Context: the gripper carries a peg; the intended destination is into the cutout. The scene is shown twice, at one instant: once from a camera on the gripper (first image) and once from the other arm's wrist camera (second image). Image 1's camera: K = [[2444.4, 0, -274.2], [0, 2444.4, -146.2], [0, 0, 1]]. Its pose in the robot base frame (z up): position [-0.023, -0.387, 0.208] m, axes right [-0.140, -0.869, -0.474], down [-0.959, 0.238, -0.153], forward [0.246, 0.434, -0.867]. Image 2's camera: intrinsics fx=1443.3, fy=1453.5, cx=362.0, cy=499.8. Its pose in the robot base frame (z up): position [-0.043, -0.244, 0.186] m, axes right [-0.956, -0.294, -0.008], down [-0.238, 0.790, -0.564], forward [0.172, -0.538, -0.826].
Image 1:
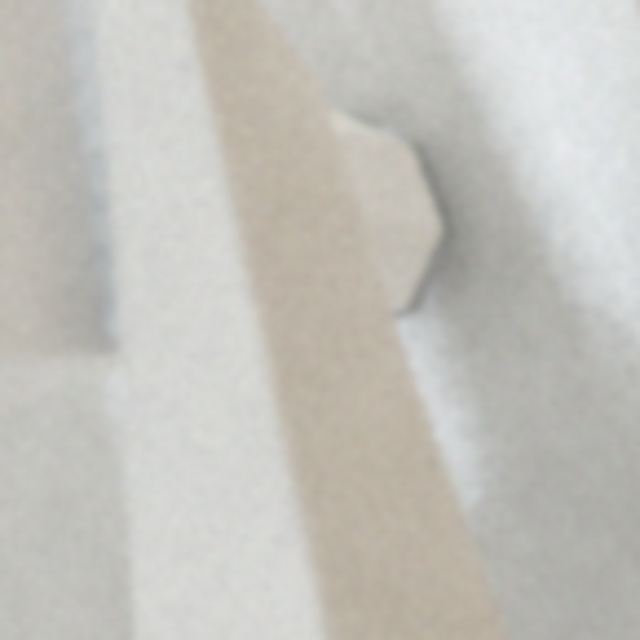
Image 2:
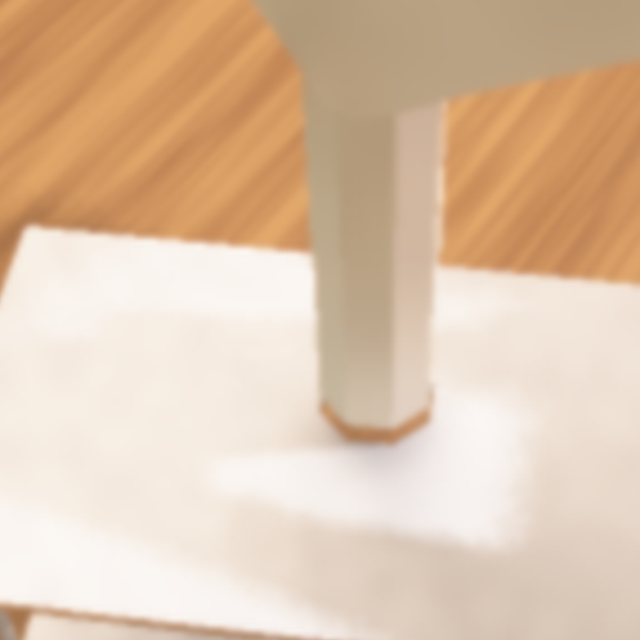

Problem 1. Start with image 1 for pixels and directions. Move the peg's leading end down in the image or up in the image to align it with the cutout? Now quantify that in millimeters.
0.0 mm

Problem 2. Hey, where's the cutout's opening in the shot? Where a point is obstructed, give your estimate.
(341, 222)

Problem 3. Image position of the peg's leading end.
(328, 221)

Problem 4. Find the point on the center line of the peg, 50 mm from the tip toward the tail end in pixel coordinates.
(36, 196)

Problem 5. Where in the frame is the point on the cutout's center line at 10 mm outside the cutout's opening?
(299, 219)

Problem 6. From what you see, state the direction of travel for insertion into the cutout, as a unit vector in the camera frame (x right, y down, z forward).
[0.47, 0.15, 0.87]

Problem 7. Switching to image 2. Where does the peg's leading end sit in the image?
(376, 382)

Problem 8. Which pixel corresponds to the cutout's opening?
(377, 398)

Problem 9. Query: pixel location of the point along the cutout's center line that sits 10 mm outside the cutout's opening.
(377, 343)

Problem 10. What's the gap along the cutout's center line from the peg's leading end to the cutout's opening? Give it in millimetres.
3.0 mm

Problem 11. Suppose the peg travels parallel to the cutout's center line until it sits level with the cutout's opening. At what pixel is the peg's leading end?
(376, 398)

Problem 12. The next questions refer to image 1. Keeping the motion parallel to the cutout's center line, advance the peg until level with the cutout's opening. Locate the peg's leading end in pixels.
(340, 222)
